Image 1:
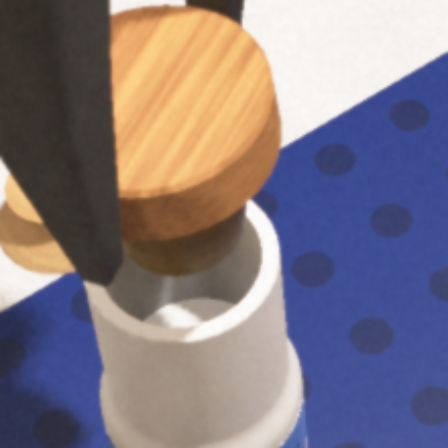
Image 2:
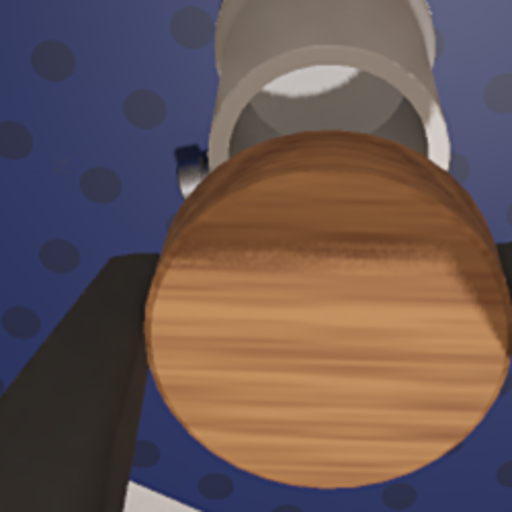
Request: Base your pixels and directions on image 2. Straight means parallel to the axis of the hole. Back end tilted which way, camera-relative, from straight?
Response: Toward the camera.
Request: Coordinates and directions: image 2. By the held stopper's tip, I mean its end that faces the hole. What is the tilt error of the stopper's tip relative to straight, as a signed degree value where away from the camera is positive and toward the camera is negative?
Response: +4°
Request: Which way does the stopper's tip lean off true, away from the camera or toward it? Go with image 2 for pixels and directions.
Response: Away
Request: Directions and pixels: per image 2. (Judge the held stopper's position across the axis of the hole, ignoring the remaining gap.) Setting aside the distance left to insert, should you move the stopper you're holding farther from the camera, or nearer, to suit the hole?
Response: Nearer
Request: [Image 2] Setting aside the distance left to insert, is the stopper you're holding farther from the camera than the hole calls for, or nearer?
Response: Farther
